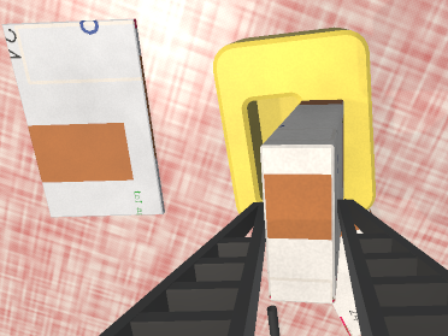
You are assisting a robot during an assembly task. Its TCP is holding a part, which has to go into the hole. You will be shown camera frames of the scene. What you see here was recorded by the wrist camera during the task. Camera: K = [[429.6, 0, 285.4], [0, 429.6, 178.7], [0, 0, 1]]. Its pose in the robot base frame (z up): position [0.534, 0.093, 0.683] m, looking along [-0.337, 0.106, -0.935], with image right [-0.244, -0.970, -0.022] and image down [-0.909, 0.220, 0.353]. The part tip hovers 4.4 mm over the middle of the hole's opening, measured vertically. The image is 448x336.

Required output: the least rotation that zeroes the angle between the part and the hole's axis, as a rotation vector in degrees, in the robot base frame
[7, -5, 0]

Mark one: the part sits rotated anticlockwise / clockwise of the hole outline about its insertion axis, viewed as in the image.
clockwise

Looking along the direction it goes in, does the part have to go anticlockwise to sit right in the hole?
Yes

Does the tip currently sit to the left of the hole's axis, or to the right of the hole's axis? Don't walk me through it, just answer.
Right

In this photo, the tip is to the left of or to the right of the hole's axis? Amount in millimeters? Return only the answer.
Right, 18.7 mm

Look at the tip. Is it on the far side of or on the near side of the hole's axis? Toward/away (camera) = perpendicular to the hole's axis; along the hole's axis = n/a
Near side

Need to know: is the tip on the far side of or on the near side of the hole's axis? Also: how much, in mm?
Near side, 2.0 mm

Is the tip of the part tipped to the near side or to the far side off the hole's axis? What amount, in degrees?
Far side, 3 deg

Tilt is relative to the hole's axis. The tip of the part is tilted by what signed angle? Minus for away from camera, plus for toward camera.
-3°

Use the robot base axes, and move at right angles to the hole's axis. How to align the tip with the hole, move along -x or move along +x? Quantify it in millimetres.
+x, 1.9 mm

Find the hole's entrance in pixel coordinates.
(278, 153)

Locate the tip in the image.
(323, 150)

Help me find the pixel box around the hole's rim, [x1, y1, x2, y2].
[245, 96, 308, 204]

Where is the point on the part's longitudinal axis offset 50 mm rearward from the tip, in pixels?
(311, 189)

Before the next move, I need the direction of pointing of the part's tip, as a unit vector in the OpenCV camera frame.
[0.15, -0.30, 0.94]

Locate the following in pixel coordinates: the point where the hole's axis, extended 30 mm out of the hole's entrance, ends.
(275, 177)

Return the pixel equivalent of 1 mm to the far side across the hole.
2.3

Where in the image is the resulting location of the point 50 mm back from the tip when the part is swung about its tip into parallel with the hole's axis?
(332, 197)

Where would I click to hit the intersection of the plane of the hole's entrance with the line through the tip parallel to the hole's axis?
(322, 147)
